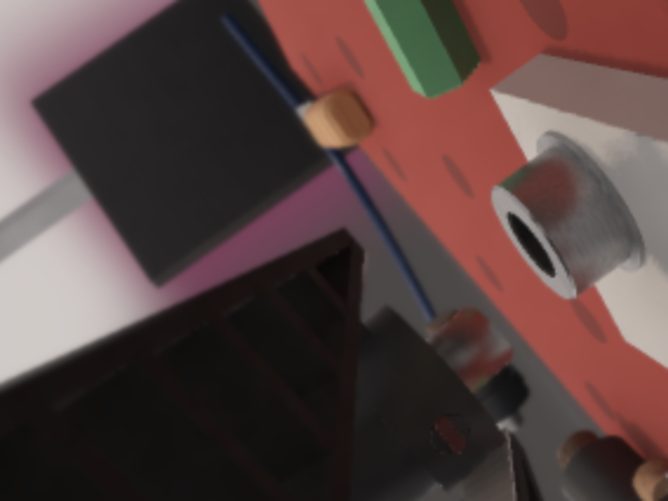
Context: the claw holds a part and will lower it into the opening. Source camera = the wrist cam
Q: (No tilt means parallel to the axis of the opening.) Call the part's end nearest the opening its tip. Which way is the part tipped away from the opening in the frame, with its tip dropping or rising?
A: rising

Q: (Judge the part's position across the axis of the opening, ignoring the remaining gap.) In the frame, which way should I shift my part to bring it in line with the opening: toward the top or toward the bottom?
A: top

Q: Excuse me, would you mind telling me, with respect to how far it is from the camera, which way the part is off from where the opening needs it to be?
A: Too near the camera

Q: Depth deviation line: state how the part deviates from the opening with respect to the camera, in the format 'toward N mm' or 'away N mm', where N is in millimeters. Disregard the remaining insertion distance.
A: toward 3.9 mm
